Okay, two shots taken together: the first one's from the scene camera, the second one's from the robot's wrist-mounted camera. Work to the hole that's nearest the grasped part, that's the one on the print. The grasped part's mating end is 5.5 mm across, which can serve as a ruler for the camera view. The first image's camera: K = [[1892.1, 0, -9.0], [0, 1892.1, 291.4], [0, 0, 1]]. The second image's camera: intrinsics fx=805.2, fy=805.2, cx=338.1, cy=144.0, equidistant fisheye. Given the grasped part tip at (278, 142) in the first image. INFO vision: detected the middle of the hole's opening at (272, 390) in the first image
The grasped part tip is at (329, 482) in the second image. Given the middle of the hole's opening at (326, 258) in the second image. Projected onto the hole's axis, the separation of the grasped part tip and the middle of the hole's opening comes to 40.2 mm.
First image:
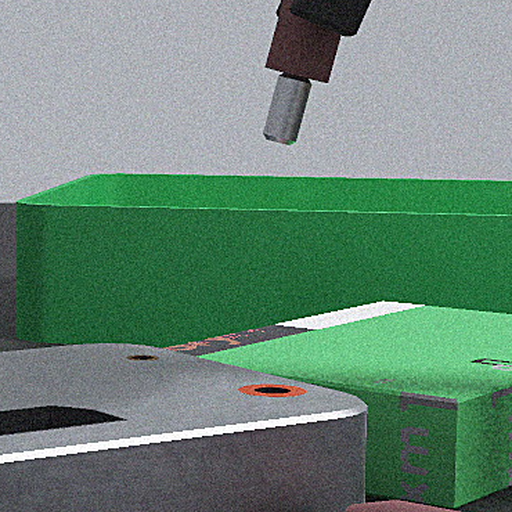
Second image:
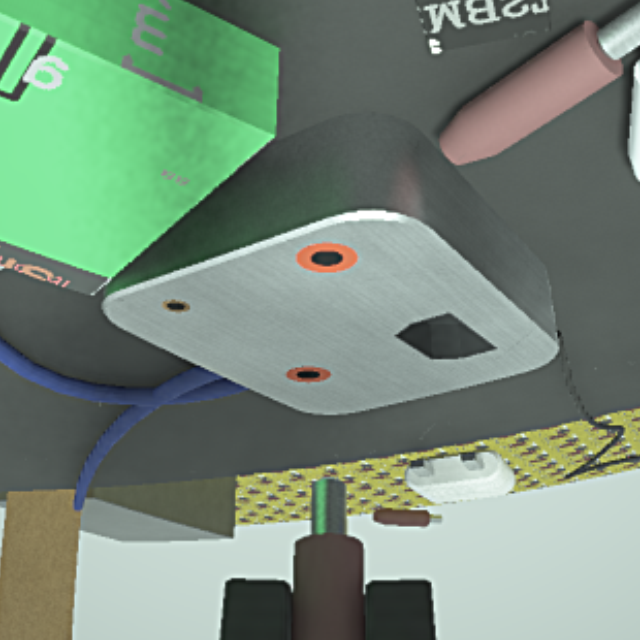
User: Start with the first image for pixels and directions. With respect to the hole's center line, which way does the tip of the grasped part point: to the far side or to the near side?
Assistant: Near side
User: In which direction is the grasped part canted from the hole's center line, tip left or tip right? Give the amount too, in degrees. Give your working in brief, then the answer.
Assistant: Tip at (278, 142)
10 mm back along its center line: (294, 81)
If it were straight, that would be at (279, 79)
The difference has a component of 15.4 px right
At about 6.37 px/mm, that's 15.4 / 6.37 = 2.4 mm
Its back end leans asin(2.4 / 10) = 14° that way, so its tip points left
Answer: Left, 14°
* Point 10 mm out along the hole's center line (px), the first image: (273, 329)
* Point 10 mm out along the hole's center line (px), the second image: (327, 309)
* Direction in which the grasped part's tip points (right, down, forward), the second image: [0.00, -0.63, 0.78]
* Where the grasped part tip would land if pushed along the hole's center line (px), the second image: (326, 257)
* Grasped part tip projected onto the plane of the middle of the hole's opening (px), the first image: (272, 390)
